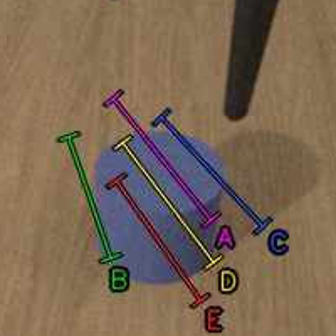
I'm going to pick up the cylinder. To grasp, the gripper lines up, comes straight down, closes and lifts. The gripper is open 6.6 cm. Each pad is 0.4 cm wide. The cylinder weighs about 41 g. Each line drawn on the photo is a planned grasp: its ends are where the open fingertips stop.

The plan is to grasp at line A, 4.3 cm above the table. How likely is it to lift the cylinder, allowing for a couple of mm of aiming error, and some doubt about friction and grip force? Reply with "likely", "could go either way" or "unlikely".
unlikely
